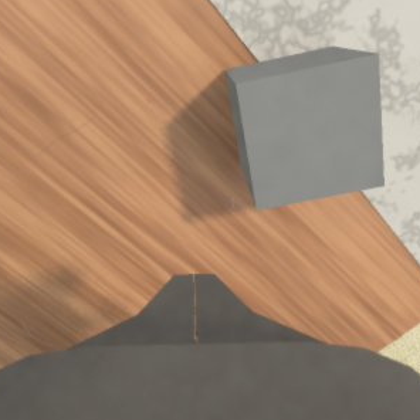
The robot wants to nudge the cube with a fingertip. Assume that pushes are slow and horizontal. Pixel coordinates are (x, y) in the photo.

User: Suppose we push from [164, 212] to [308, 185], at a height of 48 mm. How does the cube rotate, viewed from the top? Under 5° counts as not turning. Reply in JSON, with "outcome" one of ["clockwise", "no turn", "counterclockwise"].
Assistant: {"outcome": "counterclockwise"}
